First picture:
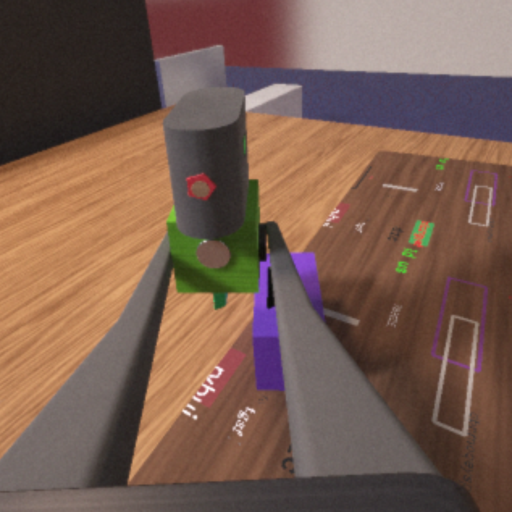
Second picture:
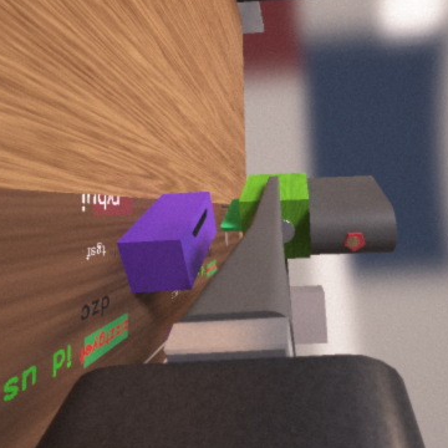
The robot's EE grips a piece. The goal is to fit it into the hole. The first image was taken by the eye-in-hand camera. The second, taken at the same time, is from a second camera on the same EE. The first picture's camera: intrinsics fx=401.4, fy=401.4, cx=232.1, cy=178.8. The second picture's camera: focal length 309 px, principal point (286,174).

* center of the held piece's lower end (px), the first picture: (224,285)
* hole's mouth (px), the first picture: (272,286)
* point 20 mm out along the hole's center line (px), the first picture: (271,255)
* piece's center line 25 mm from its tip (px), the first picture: (219,237)
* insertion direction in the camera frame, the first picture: [0.08, 0.91, 0.42]
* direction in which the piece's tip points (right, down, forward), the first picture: [0.06, 0.90, 0.42]
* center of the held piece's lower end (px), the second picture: (227,215)
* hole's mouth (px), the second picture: (200,222)
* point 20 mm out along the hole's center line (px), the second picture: (230,221)
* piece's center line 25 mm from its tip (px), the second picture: (273,213)
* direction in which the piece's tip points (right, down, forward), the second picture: [-1.00, 0.04, 0.04]
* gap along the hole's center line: 26.7 mm
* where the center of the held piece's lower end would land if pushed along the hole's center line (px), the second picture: (178,218)
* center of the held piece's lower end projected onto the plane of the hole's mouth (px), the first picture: (229,330)

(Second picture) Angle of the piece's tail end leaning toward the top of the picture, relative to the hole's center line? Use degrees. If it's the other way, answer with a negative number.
-1.1

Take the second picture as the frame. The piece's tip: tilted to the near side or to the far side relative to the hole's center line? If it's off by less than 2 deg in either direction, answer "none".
none

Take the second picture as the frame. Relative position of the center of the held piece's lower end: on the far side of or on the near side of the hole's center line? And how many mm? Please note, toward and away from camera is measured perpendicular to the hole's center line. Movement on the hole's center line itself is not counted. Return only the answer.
near side, 37.3 mm

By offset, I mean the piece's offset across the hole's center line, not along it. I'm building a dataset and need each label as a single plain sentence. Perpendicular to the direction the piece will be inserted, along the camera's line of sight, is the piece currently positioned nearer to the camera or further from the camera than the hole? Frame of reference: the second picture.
It is positioned nearer to the camera.
